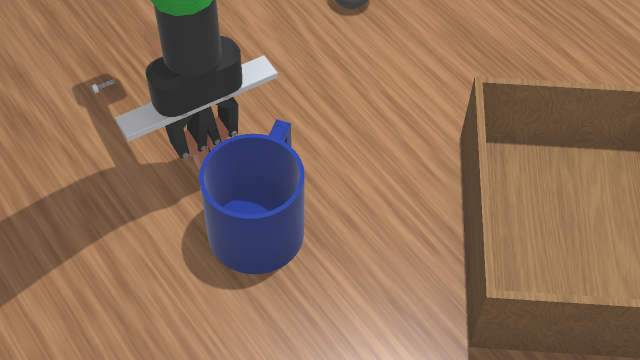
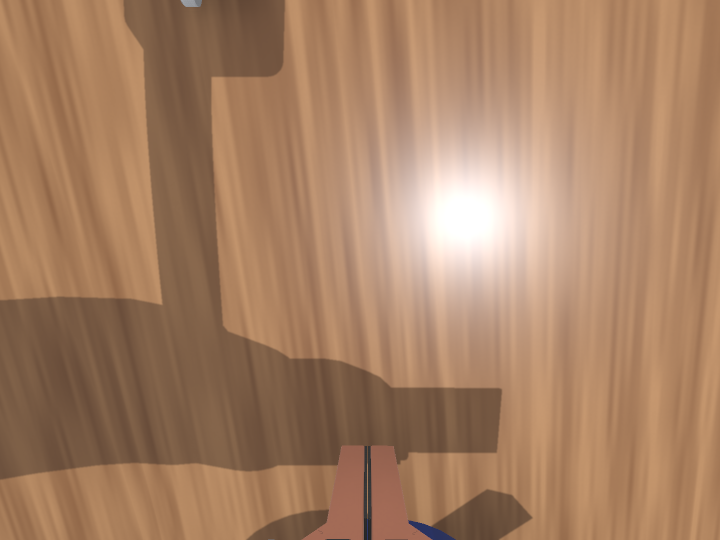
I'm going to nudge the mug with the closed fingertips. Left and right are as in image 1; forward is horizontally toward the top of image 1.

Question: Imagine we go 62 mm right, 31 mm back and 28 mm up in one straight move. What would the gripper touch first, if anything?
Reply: The mug
